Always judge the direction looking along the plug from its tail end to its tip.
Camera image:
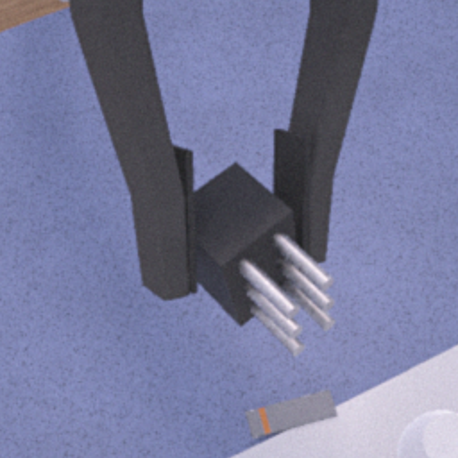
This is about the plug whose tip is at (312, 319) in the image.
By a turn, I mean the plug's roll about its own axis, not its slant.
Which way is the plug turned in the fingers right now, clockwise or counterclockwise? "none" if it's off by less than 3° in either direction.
Clockwise
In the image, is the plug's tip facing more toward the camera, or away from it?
Toward
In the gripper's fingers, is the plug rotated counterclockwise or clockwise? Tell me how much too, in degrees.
Clockwise, 27°
